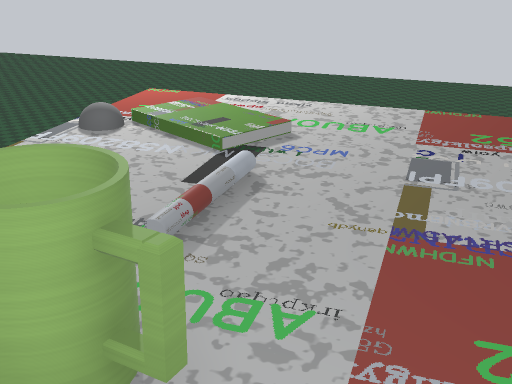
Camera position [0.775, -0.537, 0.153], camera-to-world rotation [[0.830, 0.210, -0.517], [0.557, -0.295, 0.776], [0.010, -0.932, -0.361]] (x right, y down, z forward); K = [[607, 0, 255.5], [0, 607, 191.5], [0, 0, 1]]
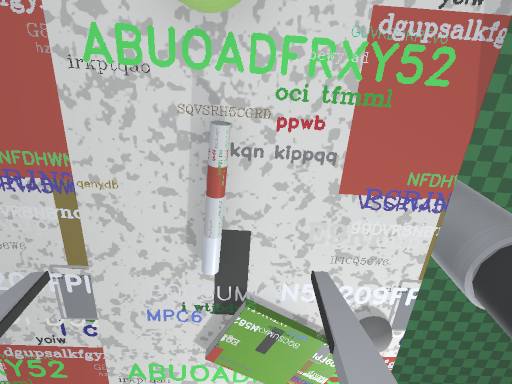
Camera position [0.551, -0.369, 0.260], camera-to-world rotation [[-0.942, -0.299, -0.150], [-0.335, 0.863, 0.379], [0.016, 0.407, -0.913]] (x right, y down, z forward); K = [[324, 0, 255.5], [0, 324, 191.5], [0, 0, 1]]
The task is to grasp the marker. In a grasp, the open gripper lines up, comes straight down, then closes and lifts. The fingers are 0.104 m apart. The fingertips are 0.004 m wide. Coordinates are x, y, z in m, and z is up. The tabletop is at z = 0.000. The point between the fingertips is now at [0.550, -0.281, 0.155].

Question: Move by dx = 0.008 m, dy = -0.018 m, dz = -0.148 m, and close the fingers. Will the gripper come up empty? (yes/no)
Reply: no

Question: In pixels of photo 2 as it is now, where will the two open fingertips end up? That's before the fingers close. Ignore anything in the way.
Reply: [146, 135] and [278, 135]
